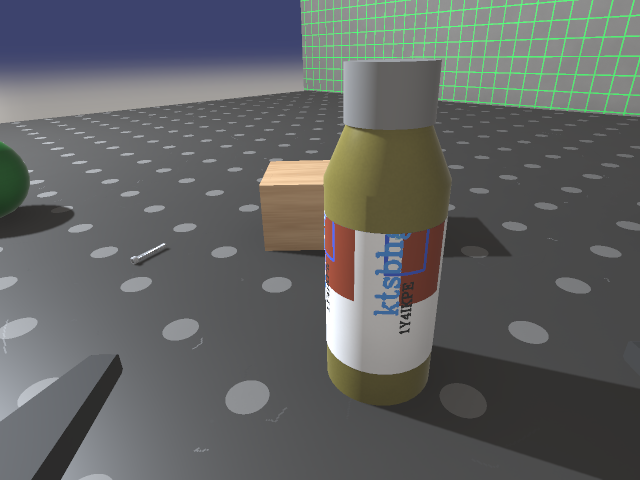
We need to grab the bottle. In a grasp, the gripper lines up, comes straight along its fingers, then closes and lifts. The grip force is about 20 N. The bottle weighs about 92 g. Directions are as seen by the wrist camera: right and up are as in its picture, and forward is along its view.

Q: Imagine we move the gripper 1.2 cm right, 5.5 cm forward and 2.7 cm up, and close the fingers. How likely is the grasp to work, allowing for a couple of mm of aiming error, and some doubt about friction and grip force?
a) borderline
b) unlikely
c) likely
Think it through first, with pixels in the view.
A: Open fingertips: (237, 233) and (538, 225)
Their height above the table: 6.3 cm
Way in: clear.
The fingers overlap it by 1.7 cm from their tips.
Width at the pads: 3.9 cm
Once gripped, the pads press on it about 10° from head-on.
Weight: about 92 g
Center of mass: (382, 255)
The pads can hold that.
Answer: c
